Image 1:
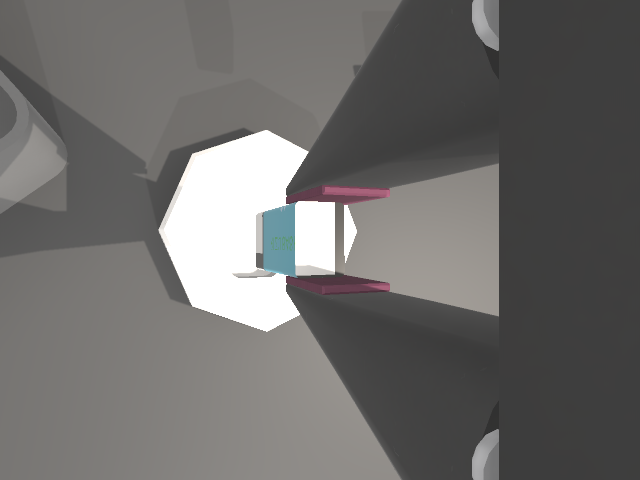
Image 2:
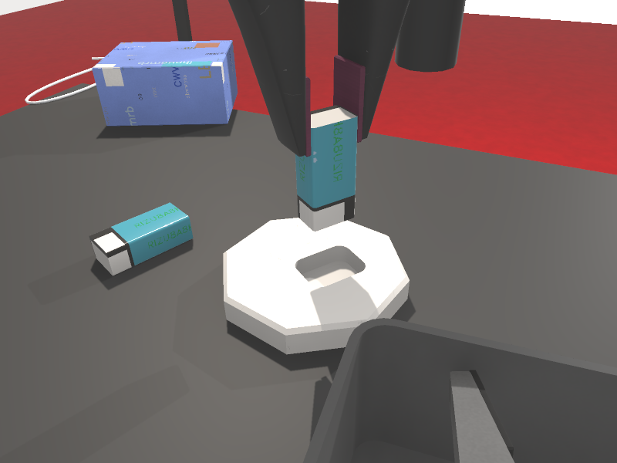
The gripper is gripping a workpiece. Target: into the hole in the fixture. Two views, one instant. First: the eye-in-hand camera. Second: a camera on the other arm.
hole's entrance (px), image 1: [255, 244]
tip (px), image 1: [274, 241]
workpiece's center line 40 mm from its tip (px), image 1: [317, 239]
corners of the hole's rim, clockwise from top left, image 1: [228, 210], [280, 211], [280, 276], [228, 278]
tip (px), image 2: [326, 216]
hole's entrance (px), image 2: [330, 265]
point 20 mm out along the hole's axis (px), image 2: [330, 226]
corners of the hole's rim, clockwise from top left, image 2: [290, 262], [342, 243], [370, 268], [316, 290]
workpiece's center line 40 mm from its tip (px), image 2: [325, 122]
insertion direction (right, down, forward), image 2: [0.02, 0.82, 0.57]
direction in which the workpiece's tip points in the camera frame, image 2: [0.02, 0.82, 0.57]
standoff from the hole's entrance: 25 mm
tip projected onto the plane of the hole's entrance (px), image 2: [326, 264]
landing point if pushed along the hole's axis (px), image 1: [258, 241]
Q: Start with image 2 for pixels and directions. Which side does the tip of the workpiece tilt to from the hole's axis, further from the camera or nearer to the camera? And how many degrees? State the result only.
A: 0°
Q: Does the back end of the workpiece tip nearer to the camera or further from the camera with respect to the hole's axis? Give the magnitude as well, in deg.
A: 0°
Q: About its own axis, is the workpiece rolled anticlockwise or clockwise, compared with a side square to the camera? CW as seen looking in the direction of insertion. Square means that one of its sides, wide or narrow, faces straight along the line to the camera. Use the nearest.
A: anticlockwise
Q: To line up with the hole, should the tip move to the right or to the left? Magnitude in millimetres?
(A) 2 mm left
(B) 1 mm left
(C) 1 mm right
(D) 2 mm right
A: D
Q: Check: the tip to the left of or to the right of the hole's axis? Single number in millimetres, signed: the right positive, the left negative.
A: -2
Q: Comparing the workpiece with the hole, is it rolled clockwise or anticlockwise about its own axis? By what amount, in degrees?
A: 0°
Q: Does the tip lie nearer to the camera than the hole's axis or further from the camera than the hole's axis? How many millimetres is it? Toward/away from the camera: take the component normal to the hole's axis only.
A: 0 mm
